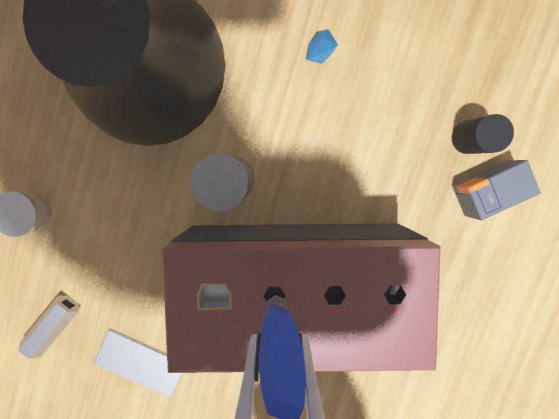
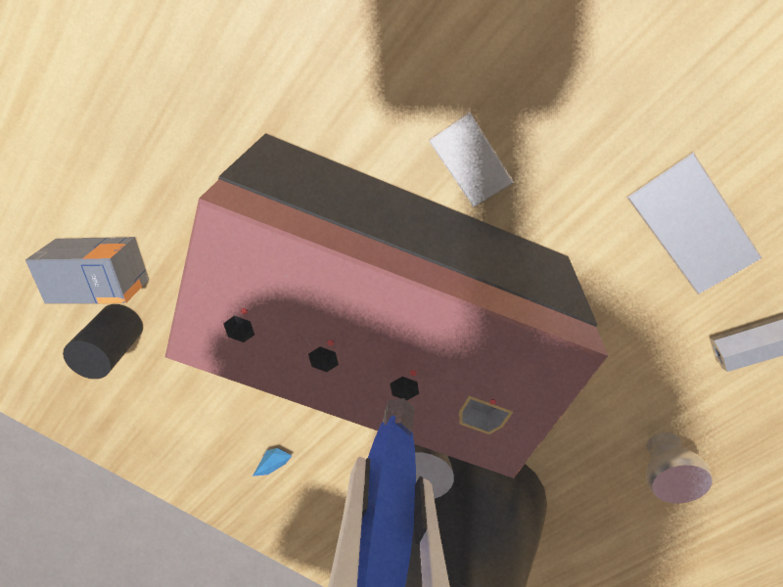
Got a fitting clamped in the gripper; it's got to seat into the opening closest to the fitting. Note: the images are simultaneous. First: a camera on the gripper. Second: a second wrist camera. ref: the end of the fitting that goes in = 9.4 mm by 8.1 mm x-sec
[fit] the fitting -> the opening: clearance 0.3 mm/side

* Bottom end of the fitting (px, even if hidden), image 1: (276, 305)
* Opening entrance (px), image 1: (274, 296)
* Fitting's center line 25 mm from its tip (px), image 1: (278, 332)
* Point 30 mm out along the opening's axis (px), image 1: (273, 323)
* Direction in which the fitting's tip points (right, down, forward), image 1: [-0.04, -0.16, 0.99]
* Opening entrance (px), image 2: (404, 388)
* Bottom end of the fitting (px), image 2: (399, 409)
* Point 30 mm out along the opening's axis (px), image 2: (397, 462)
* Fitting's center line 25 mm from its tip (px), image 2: (390, 471)
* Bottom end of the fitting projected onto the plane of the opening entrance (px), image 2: (401, 386)
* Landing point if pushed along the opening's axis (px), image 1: (276, 296)
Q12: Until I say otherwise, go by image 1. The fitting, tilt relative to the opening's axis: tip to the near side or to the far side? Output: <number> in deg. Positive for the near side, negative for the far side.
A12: 2
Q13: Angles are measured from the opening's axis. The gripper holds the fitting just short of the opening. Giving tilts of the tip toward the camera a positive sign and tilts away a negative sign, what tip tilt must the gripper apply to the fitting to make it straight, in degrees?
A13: -2°
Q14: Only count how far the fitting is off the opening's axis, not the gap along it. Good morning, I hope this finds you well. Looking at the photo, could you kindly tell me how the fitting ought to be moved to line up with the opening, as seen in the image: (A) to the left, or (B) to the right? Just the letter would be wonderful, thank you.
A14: A
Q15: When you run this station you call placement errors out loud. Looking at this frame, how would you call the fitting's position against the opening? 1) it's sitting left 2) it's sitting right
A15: 2
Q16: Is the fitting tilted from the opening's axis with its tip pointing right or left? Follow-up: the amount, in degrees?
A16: Left, 2 degrees
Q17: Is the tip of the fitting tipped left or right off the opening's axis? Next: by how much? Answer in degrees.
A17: Left, 2 degrees
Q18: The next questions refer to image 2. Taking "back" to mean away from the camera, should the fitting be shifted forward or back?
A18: back
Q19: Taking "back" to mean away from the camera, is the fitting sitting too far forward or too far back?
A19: too far forward
